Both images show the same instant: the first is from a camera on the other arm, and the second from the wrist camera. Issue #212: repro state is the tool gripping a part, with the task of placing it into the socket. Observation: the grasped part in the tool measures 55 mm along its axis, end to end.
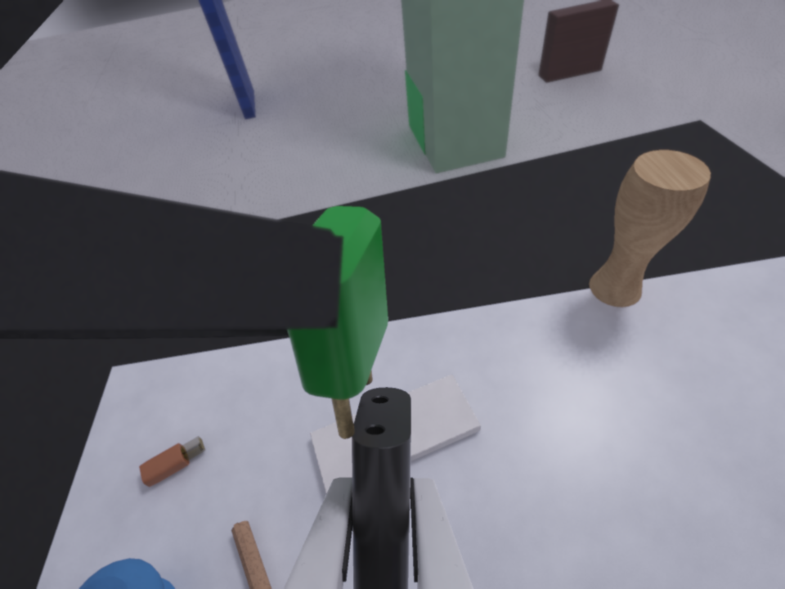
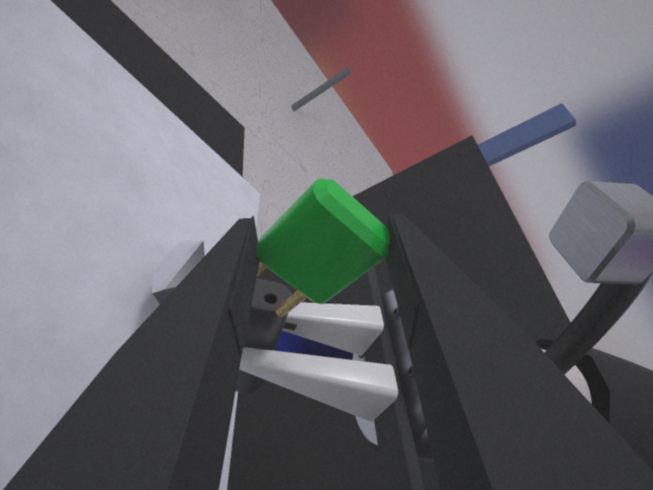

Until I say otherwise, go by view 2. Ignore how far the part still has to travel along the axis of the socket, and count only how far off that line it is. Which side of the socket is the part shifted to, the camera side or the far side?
The camera side, 5.3 mm.
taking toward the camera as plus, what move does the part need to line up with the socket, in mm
-5.3 mm
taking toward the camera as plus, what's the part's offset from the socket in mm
+5.3 mm
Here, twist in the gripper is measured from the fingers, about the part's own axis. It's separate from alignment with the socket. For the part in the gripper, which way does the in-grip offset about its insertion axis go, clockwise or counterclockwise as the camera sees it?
clockwise
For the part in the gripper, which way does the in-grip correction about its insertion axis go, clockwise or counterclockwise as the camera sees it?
counterclockwise
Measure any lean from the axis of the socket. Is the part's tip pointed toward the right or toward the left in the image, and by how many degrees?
Toward the left, 24.1°
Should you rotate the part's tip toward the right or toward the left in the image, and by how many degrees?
Toward the right, 24.1°
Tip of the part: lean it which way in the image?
Right
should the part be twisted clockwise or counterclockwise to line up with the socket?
counterclockwise
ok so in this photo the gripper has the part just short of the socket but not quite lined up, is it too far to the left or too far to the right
too far to the right
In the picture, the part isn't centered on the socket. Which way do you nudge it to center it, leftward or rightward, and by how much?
Leftward, 5.3 mm
